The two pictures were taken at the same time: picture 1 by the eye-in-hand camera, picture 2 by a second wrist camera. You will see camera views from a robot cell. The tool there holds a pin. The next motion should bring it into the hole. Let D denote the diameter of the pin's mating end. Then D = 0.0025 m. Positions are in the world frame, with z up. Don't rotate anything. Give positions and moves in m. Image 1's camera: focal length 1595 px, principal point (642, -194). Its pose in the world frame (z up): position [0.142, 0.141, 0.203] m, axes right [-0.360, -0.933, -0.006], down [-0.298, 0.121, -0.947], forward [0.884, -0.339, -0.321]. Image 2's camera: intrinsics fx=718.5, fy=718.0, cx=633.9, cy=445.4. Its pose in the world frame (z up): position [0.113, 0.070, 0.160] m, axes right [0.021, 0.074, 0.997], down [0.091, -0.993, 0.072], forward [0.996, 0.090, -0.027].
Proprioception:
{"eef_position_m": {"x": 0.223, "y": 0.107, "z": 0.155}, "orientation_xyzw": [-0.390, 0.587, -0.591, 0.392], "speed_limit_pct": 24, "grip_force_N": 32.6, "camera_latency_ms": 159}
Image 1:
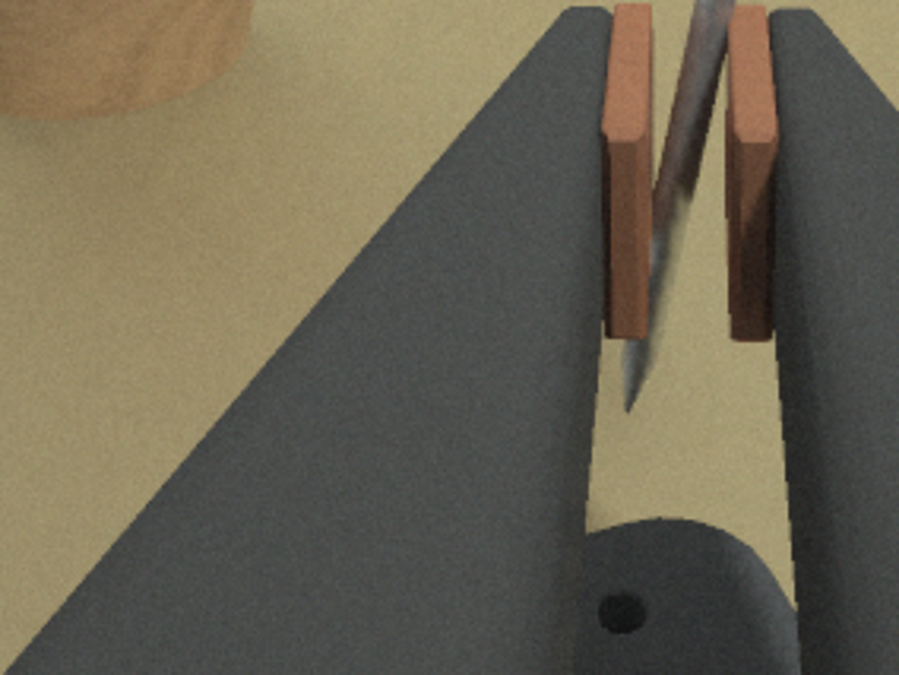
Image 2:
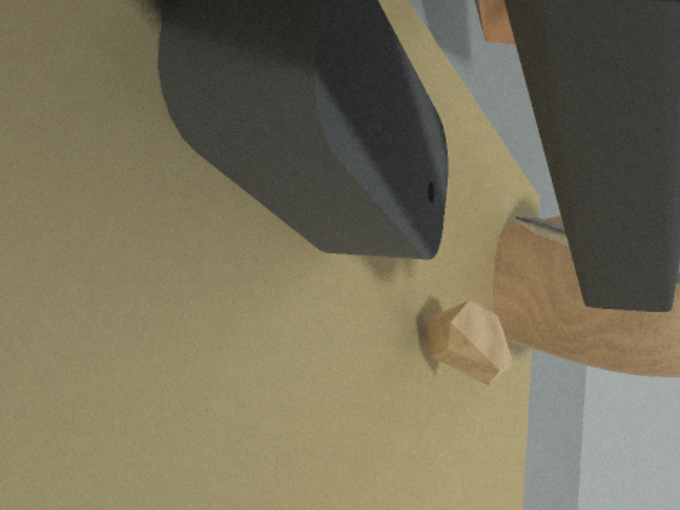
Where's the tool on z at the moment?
0.155
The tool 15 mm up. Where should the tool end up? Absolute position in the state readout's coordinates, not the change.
{"x": 0.223, "y": 0.107, "z": 0.170}
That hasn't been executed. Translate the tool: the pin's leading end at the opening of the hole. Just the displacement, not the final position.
{"x": -0.003, "y": 0.002, "z": -0.012}
